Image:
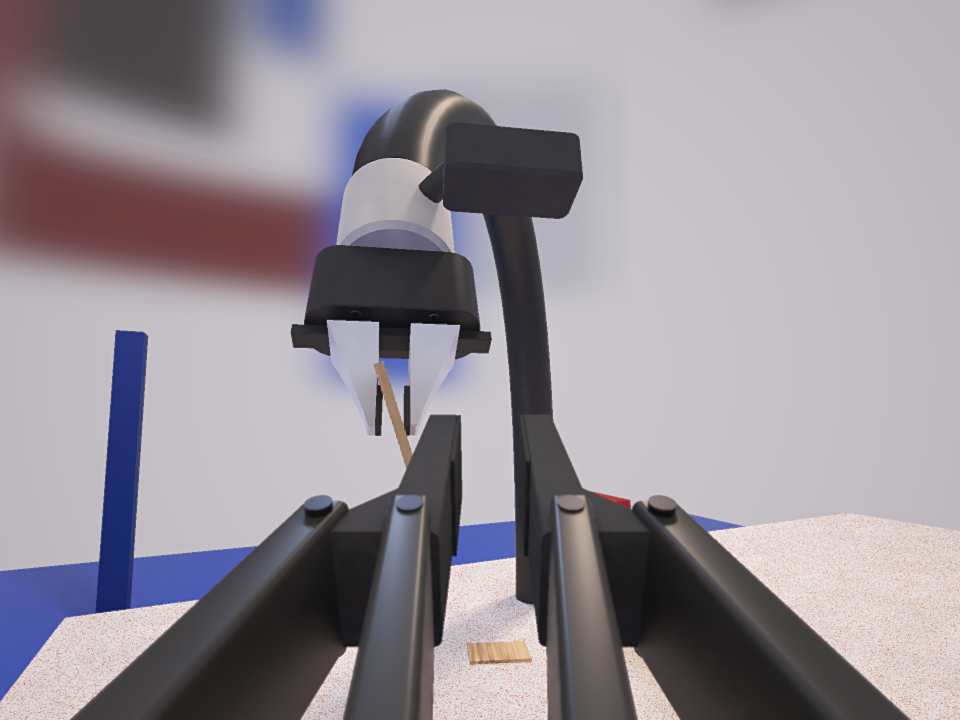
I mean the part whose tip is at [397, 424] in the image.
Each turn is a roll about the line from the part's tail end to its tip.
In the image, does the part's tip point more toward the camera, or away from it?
Toward

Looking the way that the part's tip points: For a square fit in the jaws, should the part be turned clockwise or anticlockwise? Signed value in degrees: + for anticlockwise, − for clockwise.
19
